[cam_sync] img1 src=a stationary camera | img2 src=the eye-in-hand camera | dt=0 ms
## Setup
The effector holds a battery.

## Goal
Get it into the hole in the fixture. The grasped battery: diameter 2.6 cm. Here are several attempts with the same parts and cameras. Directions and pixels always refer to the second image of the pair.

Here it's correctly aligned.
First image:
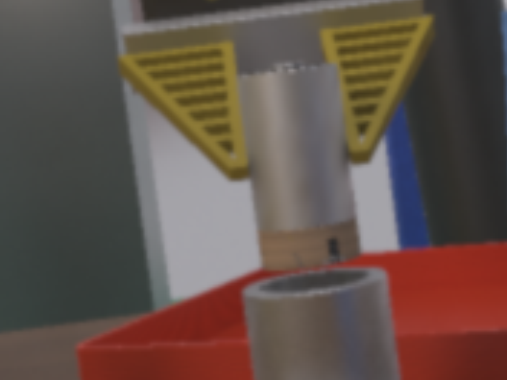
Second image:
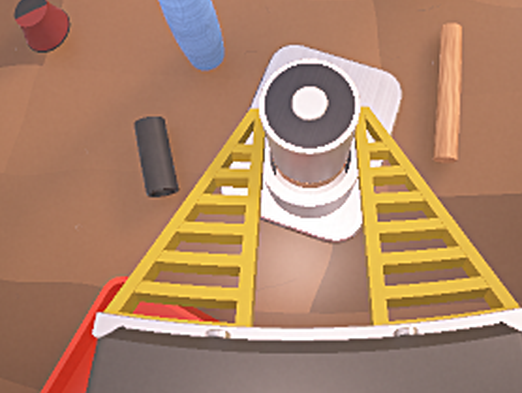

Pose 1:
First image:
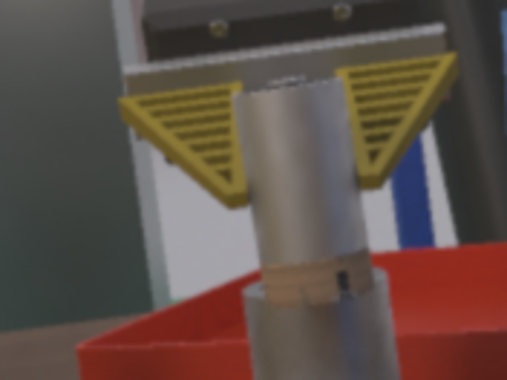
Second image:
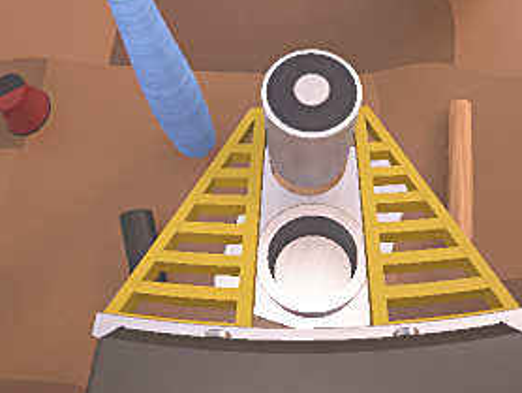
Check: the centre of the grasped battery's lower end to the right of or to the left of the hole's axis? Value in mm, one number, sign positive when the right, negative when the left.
-1
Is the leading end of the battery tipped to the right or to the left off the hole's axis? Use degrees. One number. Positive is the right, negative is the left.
-2
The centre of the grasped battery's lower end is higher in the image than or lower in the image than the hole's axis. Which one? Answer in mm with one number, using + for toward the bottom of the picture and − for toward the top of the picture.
-33

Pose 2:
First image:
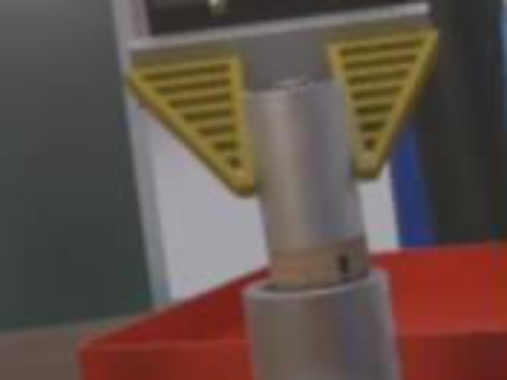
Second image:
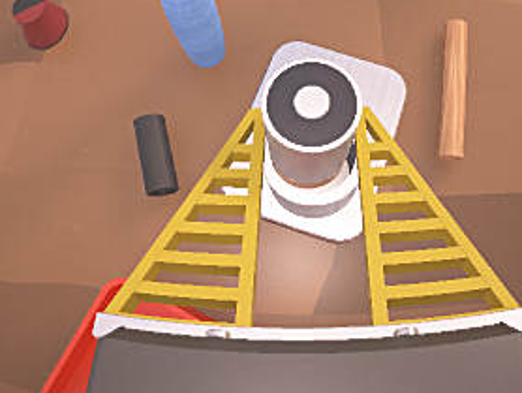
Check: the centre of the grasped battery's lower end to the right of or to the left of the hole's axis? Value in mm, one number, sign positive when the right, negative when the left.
-2
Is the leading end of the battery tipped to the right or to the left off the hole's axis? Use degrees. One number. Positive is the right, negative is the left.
-2
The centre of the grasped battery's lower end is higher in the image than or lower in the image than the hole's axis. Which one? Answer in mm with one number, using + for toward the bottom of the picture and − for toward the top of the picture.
0
